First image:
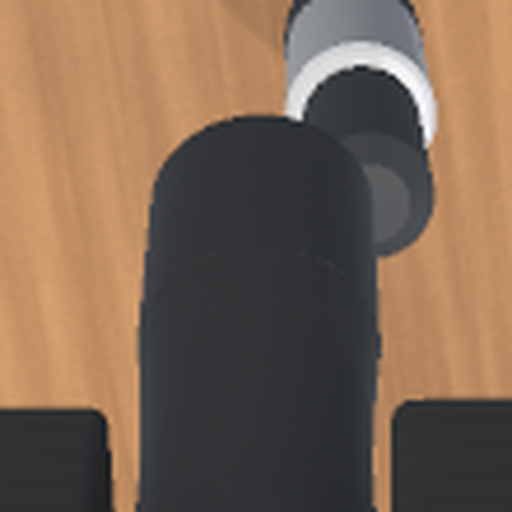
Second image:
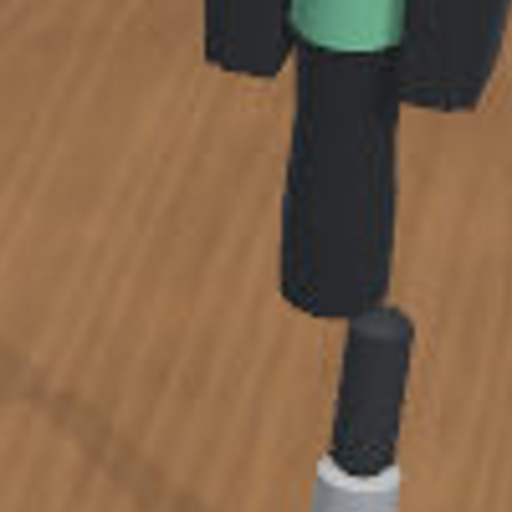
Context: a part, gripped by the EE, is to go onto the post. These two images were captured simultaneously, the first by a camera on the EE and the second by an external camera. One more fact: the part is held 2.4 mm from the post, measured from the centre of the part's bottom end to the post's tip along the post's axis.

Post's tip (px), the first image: (369, 204)
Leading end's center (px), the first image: (261, 209)
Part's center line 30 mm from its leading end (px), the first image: (256, 466)
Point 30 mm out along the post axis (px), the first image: (383, 342)
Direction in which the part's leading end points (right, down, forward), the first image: [-0.01, -0.58, 0.82]
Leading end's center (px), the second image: (333, 285)
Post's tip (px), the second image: (383, 312)
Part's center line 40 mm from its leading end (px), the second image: (350, 54)
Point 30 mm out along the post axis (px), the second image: (412, 117)
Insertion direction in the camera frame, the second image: [-0.06, 0.87, 0.50]
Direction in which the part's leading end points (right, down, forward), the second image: [0.03, 0.72, 0.69]
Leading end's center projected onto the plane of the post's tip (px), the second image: (331, 300)
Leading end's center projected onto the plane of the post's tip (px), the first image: (262, 200)
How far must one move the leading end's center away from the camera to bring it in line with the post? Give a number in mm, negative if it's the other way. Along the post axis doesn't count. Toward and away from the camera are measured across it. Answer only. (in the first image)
0
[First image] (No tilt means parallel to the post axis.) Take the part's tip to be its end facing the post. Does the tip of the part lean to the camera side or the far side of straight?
It leans to the camera side, by 15°.
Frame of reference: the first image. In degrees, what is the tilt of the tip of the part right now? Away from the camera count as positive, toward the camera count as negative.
-15°
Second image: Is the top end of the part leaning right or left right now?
Left
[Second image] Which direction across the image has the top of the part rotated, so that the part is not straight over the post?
Left
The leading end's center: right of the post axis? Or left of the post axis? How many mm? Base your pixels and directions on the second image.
Left, 8 mm
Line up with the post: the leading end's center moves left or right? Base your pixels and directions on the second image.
Right
